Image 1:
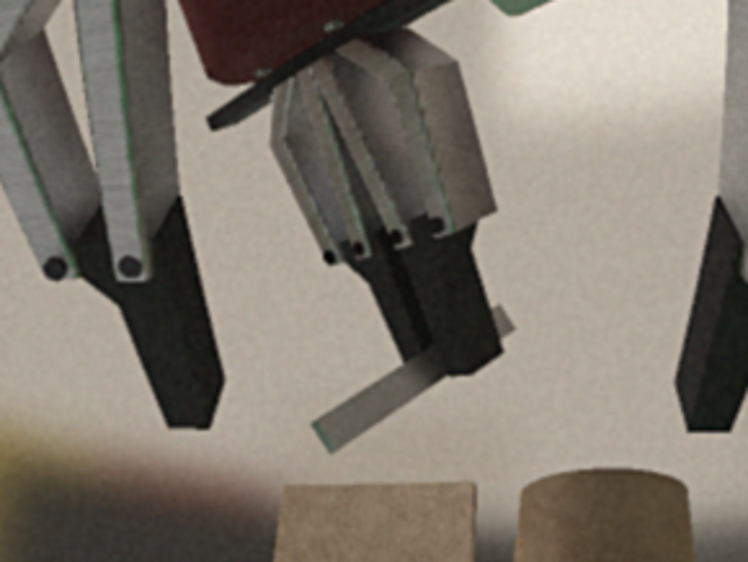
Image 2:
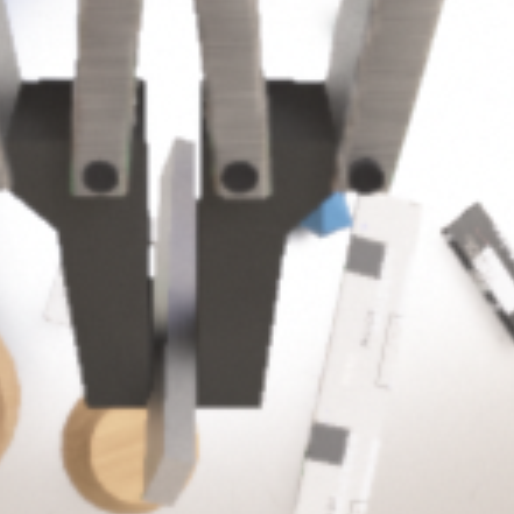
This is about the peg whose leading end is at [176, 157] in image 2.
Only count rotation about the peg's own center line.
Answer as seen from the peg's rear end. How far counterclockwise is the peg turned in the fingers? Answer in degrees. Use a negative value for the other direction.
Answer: -18
